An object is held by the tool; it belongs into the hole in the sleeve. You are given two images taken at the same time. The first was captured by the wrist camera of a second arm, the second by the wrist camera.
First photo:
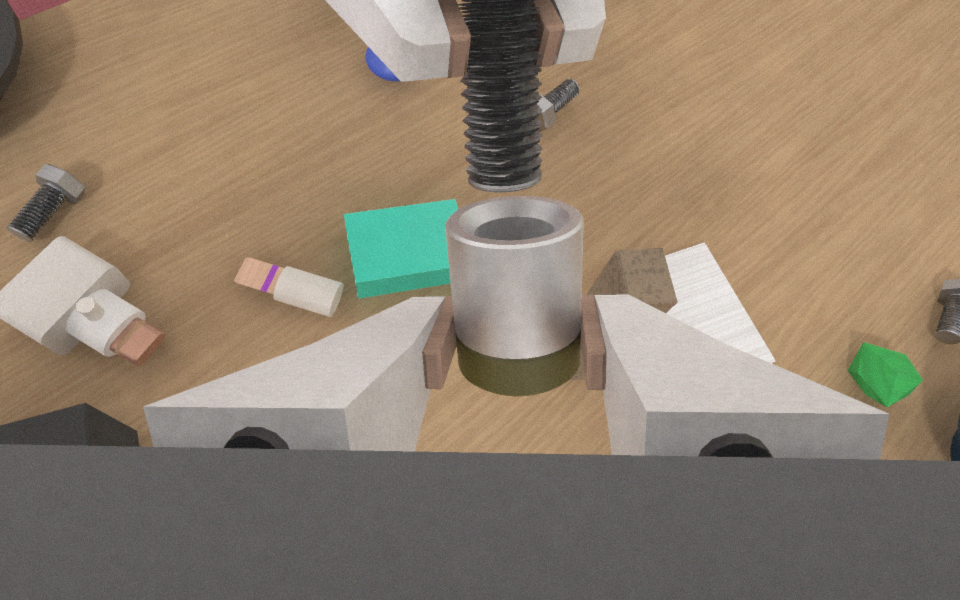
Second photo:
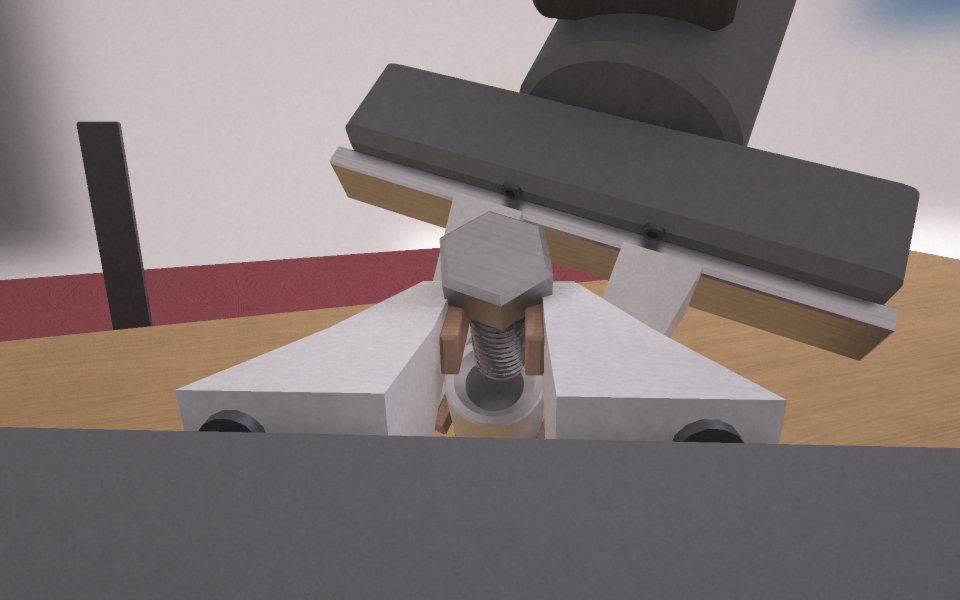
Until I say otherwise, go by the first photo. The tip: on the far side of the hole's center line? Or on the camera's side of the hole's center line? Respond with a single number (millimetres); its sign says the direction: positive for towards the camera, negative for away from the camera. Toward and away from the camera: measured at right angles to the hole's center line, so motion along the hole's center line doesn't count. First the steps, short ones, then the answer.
The first photo: tip at (504, 180), hole at (513, 218)
The second photo: tip at (501, 357), hole at (494, 379)
Let g be the gap along the axis, d the offset away from the first photo's camera, and s the offset to the right in the first photo
s ≈ -1.0 mm
In the first photo it looks 4.9 mm out along the axis: 0.93 g + 0.36 d = 4.9
In the second photo it looks 3.7 mm out along the axis: 0.47 g - 0.8 d + 0.38 s = 3.7
Solving: g = 5.9 mm, d = -1.6 mm
So: 1.6
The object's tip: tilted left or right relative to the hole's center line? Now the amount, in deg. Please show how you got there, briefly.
Tip at (504, 180)
20 mm back along its center line: (498, 12)
If it were straight, that would be at (497, 12)
The difference has a component of 1.2 px right
At about 8.71 px/mm, that's 1.2 / 8.71 = 0.1 mm
Its rear end leans asin(0.1 / 20) = 0° that way
So: 0°
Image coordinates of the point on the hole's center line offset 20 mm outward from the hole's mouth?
(508, 64)
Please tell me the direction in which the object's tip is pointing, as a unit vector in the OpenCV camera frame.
[0.05, 0.87, 0.49]
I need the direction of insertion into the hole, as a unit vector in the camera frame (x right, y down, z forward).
[0.06, 0.87, 0.48]
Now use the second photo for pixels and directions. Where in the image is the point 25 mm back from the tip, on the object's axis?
(495, 271)
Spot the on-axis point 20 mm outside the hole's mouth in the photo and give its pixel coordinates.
(489, 320)
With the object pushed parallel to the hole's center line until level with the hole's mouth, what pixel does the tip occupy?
(502, 373)
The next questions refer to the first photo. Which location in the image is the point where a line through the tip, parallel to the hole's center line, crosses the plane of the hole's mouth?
(506, 222)
